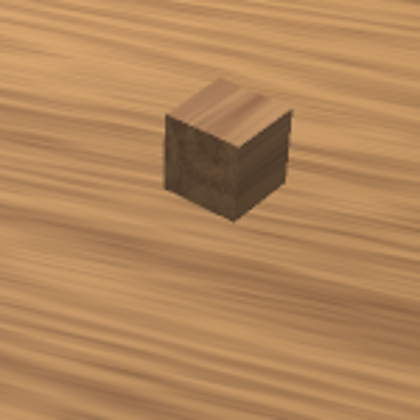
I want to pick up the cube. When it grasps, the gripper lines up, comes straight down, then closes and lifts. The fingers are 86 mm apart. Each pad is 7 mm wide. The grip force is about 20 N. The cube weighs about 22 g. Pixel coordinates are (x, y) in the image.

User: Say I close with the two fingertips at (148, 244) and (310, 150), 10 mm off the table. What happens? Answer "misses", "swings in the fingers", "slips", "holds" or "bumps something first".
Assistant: holds
